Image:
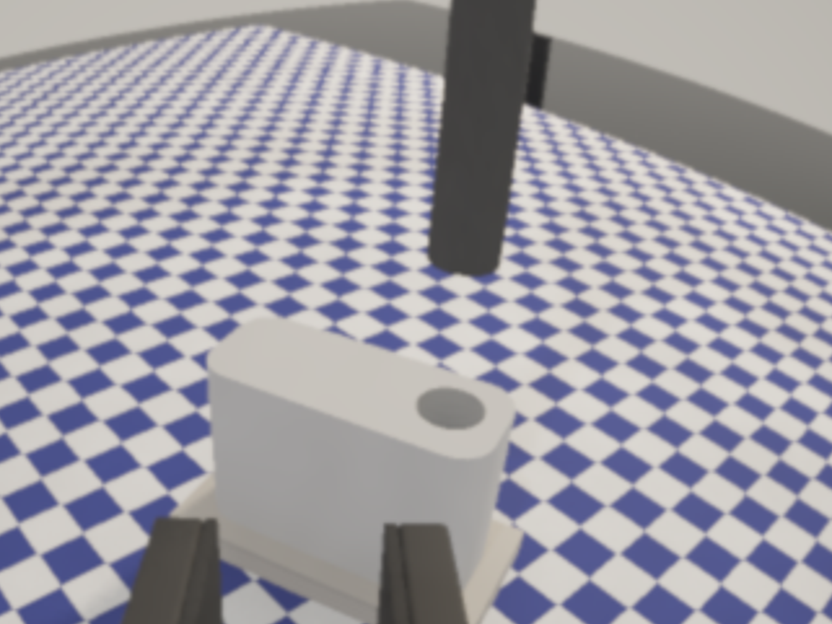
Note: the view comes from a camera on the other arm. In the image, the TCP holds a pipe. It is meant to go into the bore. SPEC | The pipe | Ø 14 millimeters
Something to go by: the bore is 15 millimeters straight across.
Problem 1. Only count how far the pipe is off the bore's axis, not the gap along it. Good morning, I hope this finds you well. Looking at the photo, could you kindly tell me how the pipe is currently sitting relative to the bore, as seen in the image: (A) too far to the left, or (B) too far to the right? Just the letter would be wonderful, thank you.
A

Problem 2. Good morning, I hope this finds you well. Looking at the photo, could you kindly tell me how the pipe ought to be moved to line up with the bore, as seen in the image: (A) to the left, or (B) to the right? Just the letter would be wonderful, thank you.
B

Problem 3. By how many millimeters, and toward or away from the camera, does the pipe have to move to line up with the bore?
2 mm away from the camera.
